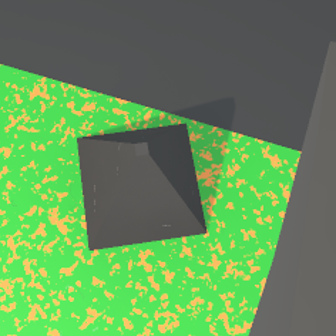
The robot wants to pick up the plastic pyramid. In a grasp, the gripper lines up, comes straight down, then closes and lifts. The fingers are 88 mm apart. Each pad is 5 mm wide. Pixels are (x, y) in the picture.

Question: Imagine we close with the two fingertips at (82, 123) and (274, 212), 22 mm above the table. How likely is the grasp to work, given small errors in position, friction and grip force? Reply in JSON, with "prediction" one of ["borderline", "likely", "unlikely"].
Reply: {"prediction": "borderline"}
